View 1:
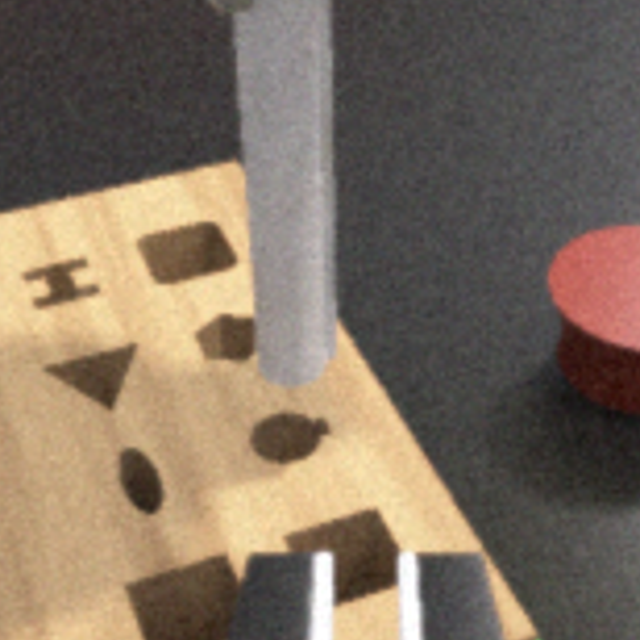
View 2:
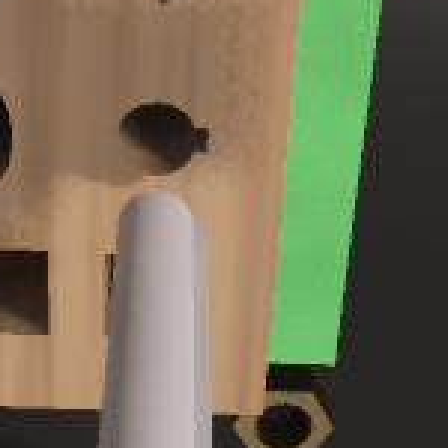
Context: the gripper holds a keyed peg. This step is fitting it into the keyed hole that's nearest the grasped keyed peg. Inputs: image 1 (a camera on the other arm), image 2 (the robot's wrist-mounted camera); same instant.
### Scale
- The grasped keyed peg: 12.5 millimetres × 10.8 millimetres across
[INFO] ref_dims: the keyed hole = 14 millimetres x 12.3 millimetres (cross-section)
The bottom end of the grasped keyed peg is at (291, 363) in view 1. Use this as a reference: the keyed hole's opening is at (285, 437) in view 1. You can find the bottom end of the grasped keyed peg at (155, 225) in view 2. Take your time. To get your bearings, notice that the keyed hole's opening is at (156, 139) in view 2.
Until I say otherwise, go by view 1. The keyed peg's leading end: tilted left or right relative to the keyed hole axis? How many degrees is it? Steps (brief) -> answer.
Leading end at (291, 363)
50 mm back along its center line: (278, 81)
If it were straight, that would be at (278, 81)
The difference has a component of 0.0 px right
At about 7.5 px/mm, that's 0.0 / 7.5 = 0.0 mm
Its tail end leans asin(0.0 / 50) = 0° that way
So: 0°
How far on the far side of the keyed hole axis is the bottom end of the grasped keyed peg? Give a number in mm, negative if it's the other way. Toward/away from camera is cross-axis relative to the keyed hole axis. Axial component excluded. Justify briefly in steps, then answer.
View 1: leading end at (291, 363), keyed hole at (285, 437)
View 2: leading end at (155, 225), keyed hole at (156, 139)
Let g be the gap along the axis, d the offset away from view 1's camera, and s the offset to the right in view 1
s ≈ 1.6 mm
In view 1 it looks 11.5 mm out along the axis: 0.71 g + 0.7 d = 11.5
In view 2 it looks 12.0 mm out along the axis: 0.42 g - 0.86 d + 0.28 s = 12.0
Solving: g = 19.9 mm, d = -3.7 mm
So: -3.7
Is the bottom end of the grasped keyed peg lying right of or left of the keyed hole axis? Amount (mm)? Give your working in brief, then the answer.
Leading end at (291, 363), keyed hole at (285, 437)
Gap along the axis ≈ 19.8 mm
Pushed straight in, it lands at (295, 452)
Its miss has a component of 9.5 px right
Scale that way ≈ 5.93 px/mm
Offset = 9.5 / 5.93 = 1.6 mm
So: right, 1.6 mm
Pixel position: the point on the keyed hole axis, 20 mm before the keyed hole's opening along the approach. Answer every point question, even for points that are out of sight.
(280, 347)
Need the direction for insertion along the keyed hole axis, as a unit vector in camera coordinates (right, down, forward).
[0.01, 0.76, 0.65]
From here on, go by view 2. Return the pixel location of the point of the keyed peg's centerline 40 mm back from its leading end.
(149, 391)
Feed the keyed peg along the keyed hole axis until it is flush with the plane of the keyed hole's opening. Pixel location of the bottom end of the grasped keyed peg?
(158, 163)
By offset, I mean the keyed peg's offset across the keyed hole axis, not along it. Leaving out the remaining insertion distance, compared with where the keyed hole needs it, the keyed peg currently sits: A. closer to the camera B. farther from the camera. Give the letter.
B
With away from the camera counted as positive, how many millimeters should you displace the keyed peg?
-4.0 mm
